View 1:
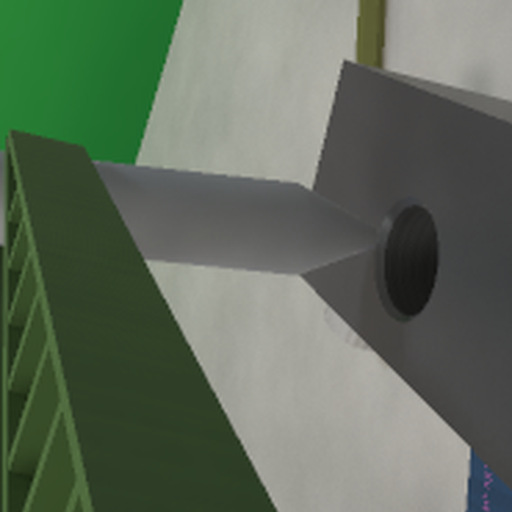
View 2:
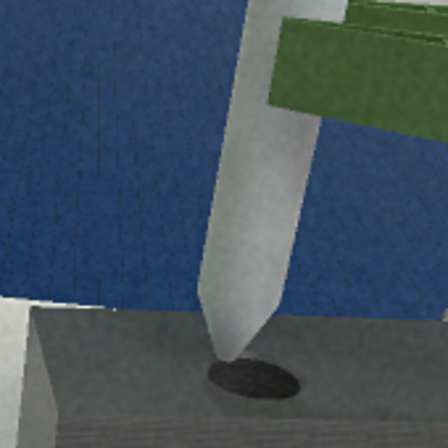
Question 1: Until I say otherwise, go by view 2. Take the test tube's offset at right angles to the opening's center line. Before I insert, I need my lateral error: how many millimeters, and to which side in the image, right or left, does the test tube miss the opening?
7 mm, left
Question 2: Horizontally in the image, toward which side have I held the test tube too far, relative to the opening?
The left.
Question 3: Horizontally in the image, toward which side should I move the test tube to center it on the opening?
The right.
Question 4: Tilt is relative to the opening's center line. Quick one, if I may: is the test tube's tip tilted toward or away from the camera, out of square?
Away
